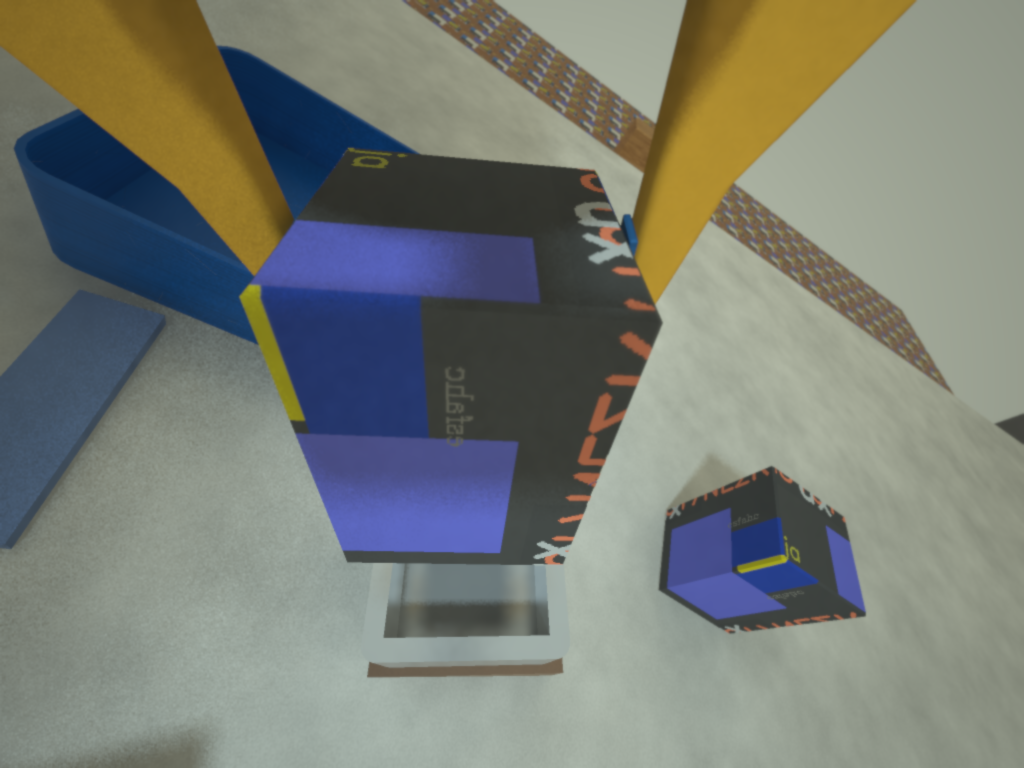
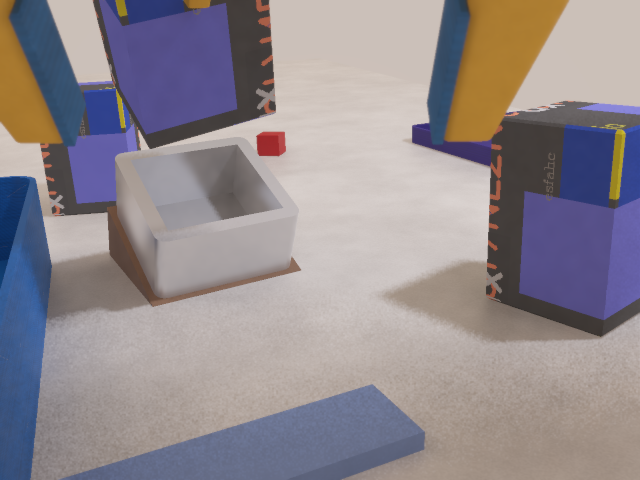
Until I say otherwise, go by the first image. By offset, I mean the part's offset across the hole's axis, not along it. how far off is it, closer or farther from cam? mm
farther, 9 mm
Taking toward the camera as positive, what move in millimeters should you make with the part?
9 mm
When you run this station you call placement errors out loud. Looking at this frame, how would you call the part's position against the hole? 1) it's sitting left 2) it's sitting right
1
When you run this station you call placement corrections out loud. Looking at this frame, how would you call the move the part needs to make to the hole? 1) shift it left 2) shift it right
2
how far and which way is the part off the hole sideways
2 mm left
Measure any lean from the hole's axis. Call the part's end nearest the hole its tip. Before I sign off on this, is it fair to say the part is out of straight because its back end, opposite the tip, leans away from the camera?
Yes
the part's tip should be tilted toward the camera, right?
no
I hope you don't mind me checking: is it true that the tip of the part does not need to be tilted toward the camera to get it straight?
Yes
